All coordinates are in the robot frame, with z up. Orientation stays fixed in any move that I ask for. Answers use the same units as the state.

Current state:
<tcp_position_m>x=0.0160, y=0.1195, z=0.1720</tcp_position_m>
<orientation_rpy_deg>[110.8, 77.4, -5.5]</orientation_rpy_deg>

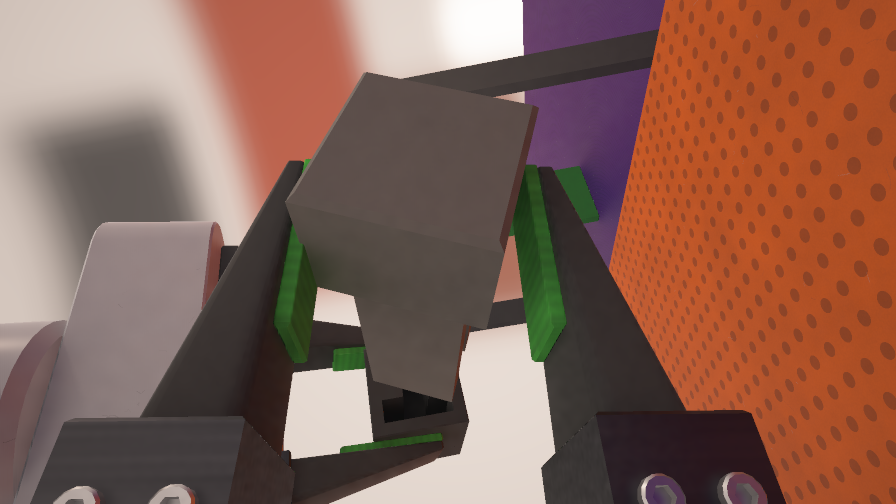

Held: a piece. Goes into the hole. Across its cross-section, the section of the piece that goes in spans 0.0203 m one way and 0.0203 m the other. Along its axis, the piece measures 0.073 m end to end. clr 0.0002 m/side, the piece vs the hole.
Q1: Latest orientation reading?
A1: [110.8, 77.4, -5.5]
